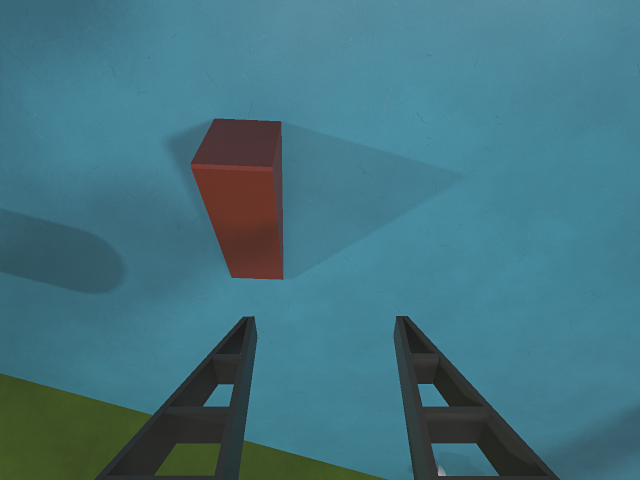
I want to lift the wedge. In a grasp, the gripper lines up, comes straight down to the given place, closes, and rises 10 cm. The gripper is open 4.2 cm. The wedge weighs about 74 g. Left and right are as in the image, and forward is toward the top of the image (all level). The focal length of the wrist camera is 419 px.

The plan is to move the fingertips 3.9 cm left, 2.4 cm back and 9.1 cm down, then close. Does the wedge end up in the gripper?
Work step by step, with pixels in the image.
Open fingertips: (207, 218) and (289, 218)
Their height above the table: 1.9 cm
Way in: clear.
The fingers overlap it by 1.1 cm from their tips.
Width at the pads: 3.2 cm
Once gripped, the pads press on it head-on.
Weight: about 74 g
Center of mass: (248, 200), 0.9 cm horizontally from the middle of where it's gripped
The pads can hold that.
Answer: Yes
